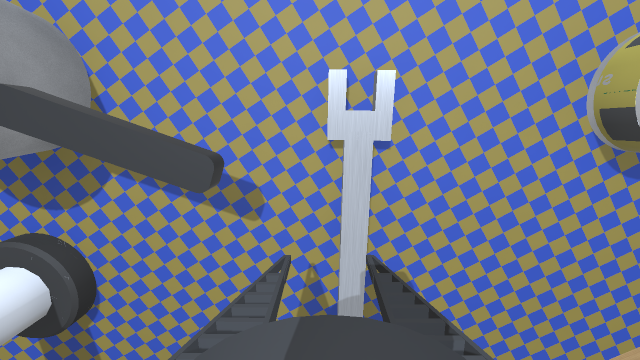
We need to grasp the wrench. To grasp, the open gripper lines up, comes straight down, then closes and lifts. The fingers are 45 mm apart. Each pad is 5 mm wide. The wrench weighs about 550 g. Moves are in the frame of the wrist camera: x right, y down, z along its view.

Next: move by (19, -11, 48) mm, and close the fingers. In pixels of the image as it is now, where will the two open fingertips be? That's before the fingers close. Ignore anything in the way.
(322, 225) and (379, 225)

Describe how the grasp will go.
It's held firmly, and lifts cleanly.

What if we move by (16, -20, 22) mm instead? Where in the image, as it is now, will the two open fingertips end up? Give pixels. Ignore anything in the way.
(318, 219) and (383, 219)

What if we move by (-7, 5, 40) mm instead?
(288, 249) and (347, 248)

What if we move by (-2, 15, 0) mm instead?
(287, 283) and (362, 283)

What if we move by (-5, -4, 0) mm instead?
(282, 251) and (357, 251)

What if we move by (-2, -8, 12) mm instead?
(289, 239) and (359, 239)

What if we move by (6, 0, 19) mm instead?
(303, 250) and (370, 249)

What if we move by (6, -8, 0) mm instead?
(301, 245) and (376, 245)

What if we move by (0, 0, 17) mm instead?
(293, 250) and (361, 250)
